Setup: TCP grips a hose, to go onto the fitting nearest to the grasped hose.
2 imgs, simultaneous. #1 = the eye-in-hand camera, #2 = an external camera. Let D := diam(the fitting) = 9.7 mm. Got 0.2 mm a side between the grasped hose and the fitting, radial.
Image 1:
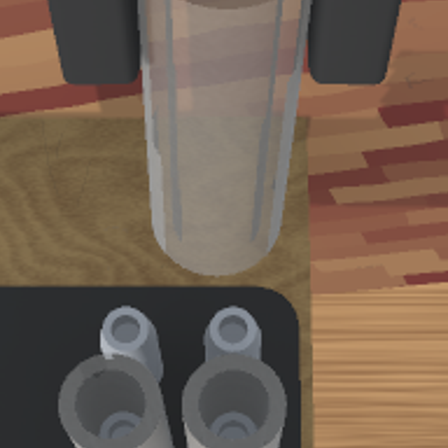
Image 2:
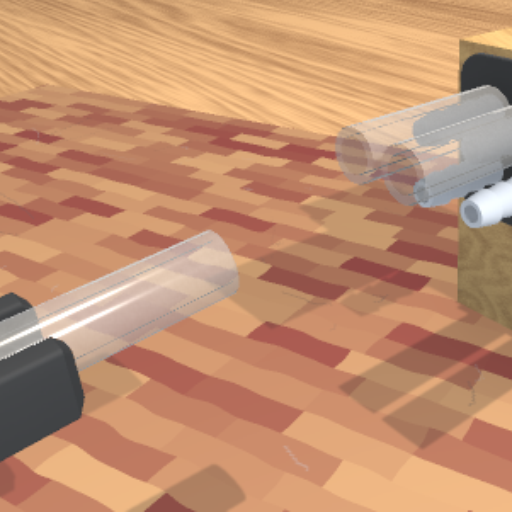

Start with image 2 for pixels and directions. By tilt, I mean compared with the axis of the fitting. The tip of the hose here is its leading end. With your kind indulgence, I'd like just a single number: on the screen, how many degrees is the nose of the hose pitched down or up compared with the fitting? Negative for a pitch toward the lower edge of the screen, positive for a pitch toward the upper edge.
+4°
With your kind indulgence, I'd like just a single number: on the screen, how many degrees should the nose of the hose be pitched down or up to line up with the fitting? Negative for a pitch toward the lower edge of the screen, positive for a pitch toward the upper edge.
-4°
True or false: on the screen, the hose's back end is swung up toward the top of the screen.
False
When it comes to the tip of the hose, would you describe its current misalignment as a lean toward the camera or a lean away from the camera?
Toward
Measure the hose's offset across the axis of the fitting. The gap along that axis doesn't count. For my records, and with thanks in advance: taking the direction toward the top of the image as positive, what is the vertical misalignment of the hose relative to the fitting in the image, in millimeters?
+2.6 mm
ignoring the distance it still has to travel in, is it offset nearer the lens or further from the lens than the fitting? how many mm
nearer the lens, 4.1 mm
